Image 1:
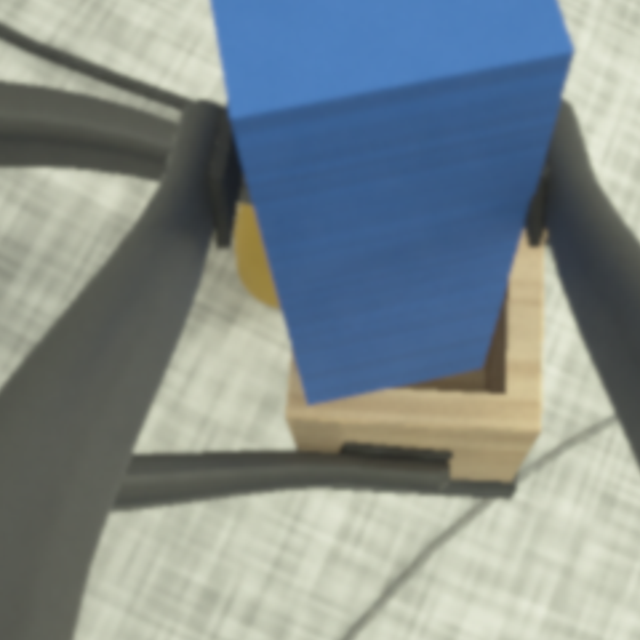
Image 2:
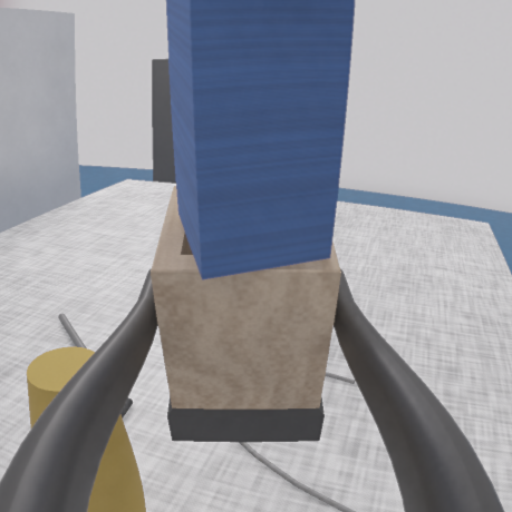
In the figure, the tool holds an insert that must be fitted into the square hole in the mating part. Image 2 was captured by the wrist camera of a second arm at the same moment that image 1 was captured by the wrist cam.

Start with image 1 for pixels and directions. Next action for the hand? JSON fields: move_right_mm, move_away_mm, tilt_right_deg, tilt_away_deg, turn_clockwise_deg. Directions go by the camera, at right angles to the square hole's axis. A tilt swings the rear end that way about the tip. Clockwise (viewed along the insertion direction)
{"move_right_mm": 7.2, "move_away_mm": 0.7, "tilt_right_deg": 0, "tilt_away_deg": 0, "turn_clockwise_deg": 16}
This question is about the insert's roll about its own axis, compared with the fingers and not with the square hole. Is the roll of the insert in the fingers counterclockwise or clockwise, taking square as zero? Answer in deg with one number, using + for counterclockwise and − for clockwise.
12
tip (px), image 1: [375, 304]
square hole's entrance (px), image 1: [420, 304]
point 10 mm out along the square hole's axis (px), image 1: [421, 284]
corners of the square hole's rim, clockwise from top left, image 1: [338, 217], [510, 227], [506, 394], [324, 384]
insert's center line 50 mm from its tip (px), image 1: [372, 181]
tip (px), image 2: [249, 233]
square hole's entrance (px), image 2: [245, 221]
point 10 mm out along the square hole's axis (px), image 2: [245, 185]
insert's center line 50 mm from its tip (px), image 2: [251, 13]
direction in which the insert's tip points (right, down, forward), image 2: [-0.01, 0.80, 0.60]
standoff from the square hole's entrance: 0.9 mm
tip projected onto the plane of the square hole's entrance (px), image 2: [249, 237]
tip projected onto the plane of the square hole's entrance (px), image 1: [375, 306]
